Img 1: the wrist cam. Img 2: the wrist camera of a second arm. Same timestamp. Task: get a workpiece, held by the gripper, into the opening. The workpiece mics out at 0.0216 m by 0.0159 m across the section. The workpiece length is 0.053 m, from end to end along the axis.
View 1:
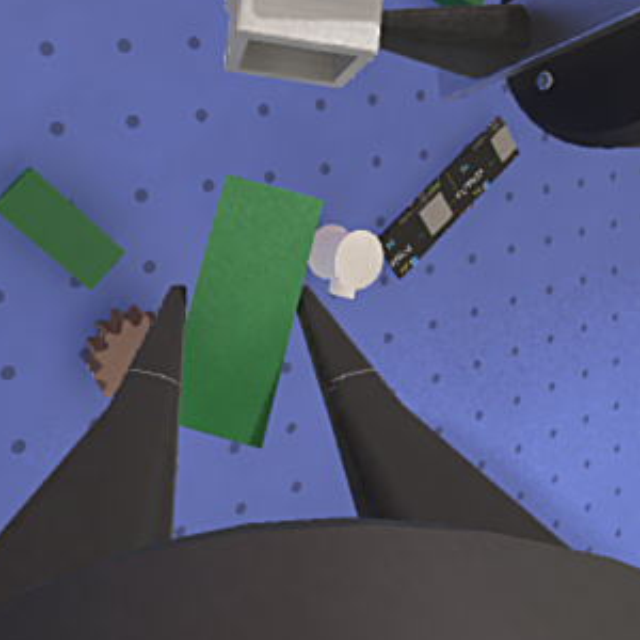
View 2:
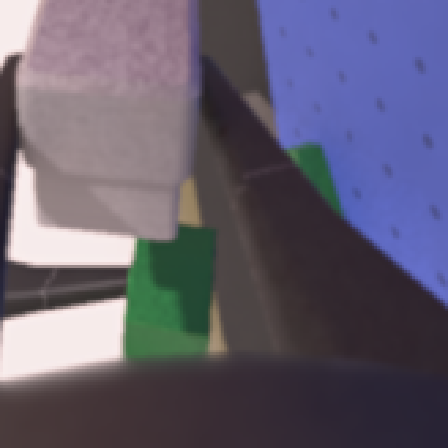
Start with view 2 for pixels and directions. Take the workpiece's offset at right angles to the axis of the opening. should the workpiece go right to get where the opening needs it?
no
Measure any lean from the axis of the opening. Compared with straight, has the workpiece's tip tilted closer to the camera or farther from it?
Closer to the camera.
